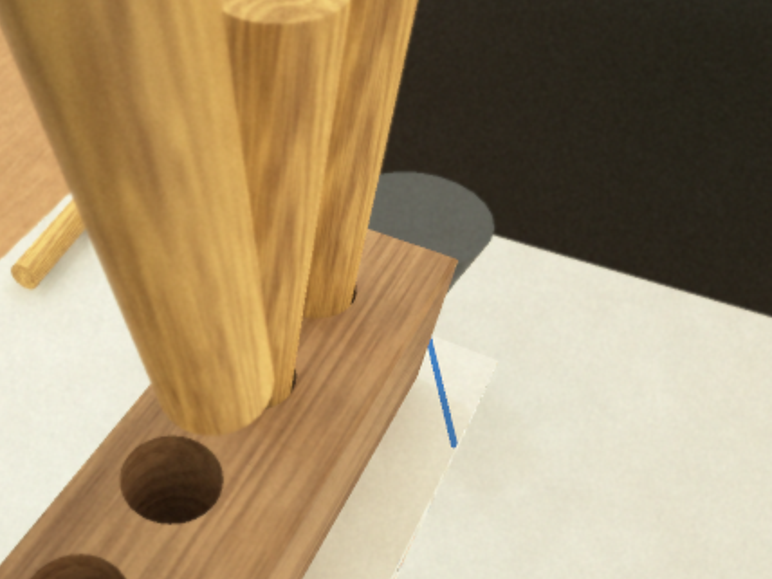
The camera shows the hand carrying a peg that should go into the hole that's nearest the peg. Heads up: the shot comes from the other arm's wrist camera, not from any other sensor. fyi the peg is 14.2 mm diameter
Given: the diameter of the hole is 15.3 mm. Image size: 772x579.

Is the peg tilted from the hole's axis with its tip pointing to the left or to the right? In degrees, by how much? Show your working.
Tip at (214, 382)
30 mm back along its center line: (167, 215)
If it were straight, that would be at (220, 172)
The difference has a component of 53.1 px to the left
At about 11.26 px/mm, that's 53.1 / 11.26 = 4.7 mm
Its top leans asin(4.7 / 30) = 9° that way, so its tip points to the right
Answer: 9 degrees right
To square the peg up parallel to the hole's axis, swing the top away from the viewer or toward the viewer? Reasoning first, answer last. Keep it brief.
Tip at (214, 382)
30 mm back along its center line: (167, 215)
If it were straight, that would be at (220, 172)
The difference has a component of 33.7 px toward the viewer
At about 6.91 px/mm, that's 33.7 / 6.91 = 4.9 mm
Its top leans asin(4.9 / 30) = 9° that way, so its tip points away from the viewer
Answer: away
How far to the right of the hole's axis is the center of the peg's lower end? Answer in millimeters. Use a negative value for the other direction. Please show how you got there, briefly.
Tip at (214, 382), hole at (171, 478)
Gap along the axis ≈ 24.3 mm
Pushed straight in, it lands at (211, 488)
Its miss has a component of 39.9 px to the right
Scale that way ≈ 6.83 px/mm
Offset = 39.9 / 6.83 = 5.8 mm
Answer: +5.8
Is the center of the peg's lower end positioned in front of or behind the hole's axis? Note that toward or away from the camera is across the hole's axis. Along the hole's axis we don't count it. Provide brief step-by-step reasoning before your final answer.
Tip at (214, 382), hole at (171, 478)
Gap along the axis ≈ 24.3 mm
Pushed straight in, it lands at (211, 488)
Its miss has a component of 10.3 px toward the viewer
Scale that way ≈ 5.84 px/mm
Offset = 10.3 / 5.84 = 1.8 mm
Answer: in front
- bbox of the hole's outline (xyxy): [119, 436, 223, 524]
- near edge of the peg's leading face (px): (217, 435)
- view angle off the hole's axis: 32 degrees
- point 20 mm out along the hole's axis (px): (167, 393)
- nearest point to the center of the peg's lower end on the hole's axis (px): (166, 372)
